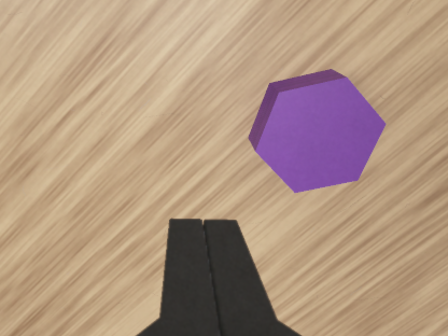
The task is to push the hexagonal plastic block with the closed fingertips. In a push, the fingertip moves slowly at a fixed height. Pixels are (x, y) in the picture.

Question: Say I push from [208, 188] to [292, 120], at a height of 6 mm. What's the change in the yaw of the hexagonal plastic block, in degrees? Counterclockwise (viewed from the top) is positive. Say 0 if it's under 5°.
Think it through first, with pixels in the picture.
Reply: In the picture, it goes mostly right.
The center of mass is at [313, 131]. Projected to the push's height, it's at [310, 128].
The push's line passes above the center of mass.
Pushing right, above the center of mass, turns it clockwise.
Answer: -27
